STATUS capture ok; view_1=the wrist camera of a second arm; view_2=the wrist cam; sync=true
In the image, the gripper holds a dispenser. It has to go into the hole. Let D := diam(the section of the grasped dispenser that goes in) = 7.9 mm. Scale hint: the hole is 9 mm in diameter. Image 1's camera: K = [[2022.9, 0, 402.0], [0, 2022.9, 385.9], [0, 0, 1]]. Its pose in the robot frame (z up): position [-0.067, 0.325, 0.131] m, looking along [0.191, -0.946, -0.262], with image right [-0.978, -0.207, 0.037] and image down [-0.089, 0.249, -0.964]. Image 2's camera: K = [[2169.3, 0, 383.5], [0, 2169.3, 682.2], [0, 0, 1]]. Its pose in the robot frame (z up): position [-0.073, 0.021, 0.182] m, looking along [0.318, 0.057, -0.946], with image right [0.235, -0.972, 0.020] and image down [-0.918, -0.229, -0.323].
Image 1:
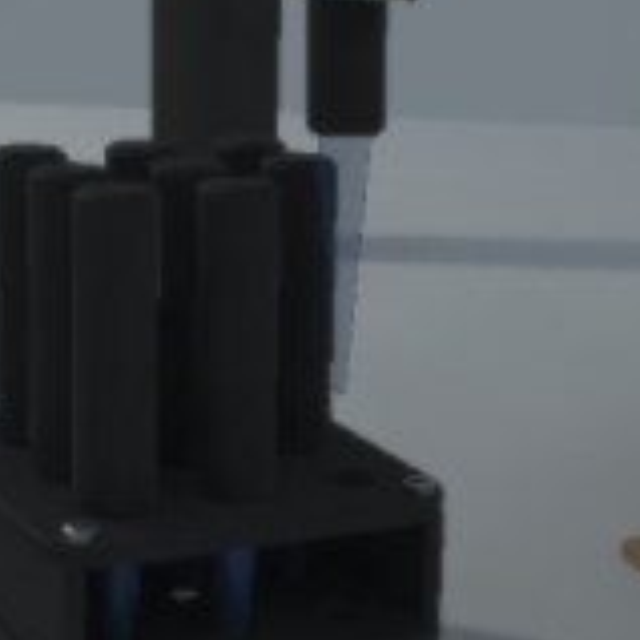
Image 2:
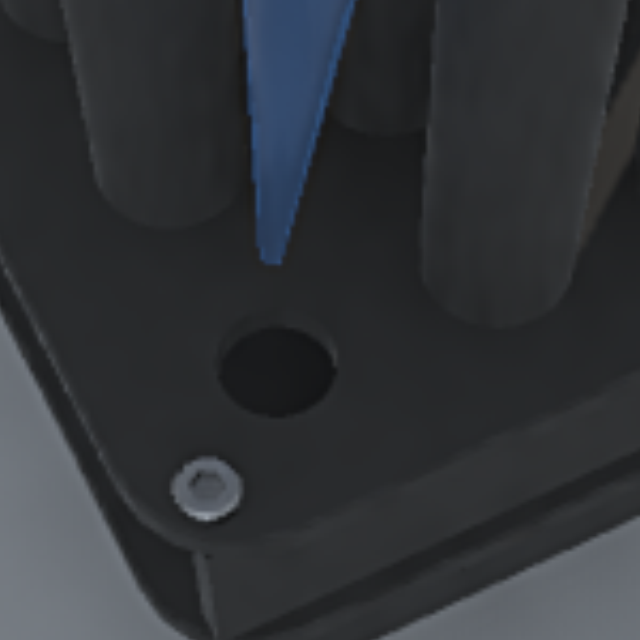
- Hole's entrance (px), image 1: [346, 479]
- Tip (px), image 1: [340, 392]
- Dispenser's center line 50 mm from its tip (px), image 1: [346, 49]
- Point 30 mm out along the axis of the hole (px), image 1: [352, 282]
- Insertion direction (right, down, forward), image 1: [-0.04, 0.96, 0.26]
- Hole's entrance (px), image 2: [276, 362]
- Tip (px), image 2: [271, 255]
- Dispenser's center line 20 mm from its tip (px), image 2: [289, 81]
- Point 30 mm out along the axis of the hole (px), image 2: [263, 134]
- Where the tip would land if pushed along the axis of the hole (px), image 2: [276, 346]
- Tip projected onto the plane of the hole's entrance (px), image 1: [337, 478]

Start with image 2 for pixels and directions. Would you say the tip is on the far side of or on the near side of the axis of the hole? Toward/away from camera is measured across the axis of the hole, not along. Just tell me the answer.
Far side

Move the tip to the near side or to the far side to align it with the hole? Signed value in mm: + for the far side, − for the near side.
-1

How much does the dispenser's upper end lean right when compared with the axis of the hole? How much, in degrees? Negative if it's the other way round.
5

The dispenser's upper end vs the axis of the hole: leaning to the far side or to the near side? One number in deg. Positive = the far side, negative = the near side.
0

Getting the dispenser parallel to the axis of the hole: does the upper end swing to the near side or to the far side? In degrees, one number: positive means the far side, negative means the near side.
0
